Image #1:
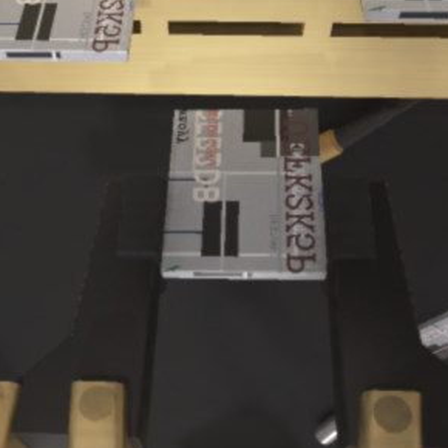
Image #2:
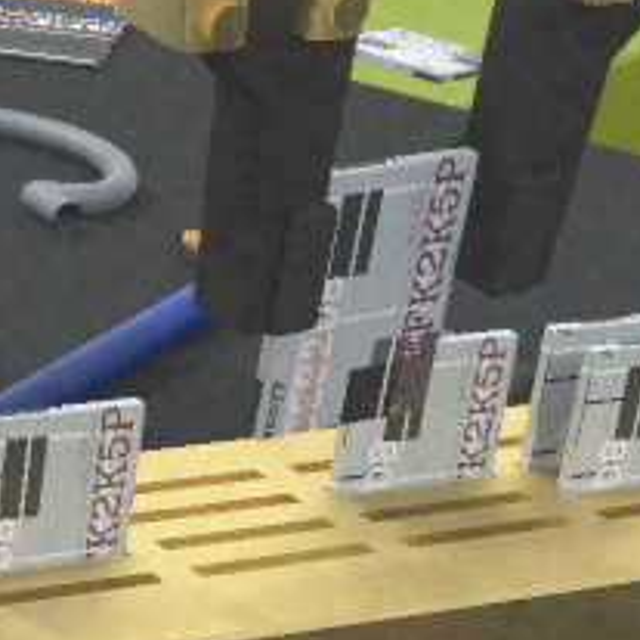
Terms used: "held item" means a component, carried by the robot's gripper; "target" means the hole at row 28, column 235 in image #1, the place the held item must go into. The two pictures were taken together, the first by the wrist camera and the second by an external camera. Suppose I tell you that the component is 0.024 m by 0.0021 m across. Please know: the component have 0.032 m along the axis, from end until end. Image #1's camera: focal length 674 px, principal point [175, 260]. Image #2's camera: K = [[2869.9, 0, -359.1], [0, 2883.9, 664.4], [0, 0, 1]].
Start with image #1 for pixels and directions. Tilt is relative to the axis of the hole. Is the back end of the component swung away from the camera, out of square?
Yes
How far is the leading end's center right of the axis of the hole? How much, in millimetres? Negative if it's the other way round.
1
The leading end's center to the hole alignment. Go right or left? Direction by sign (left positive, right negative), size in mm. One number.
1
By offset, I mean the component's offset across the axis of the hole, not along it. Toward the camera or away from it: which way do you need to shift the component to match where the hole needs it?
Toward
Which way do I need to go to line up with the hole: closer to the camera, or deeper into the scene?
Closer to the camera.
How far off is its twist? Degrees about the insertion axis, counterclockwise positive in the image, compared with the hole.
+4
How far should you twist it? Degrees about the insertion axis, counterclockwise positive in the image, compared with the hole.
-4
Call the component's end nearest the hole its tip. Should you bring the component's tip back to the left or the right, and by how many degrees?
The left, 2°
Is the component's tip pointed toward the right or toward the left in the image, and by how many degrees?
Toward the right, 2°
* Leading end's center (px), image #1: [245, 113]
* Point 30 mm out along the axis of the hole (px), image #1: [239, 144]
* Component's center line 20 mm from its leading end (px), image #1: [243, 208]
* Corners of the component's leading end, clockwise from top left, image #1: [174, 109], [317, 108], [315, 117], [175, 118]
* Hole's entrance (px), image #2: [283, 559]
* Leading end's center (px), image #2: [335, 422]
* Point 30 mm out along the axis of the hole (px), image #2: [321, 321]
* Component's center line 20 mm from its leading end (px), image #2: [367, 263]
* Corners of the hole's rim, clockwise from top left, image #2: [187, 567], [362, 542], [376, 552], [201, 577]
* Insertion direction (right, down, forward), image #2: [-0.05, 0.89, 0.45]
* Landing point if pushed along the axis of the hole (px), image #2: [310, 570]
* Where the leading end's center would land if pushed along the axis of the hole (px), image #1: [242, 45]
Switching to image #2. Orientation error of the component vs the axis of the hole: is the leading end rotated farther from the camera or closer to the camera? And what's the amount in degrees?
5° farther
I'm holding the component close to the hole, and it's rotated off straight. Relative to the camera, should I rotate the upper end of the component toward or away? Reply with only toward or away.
away
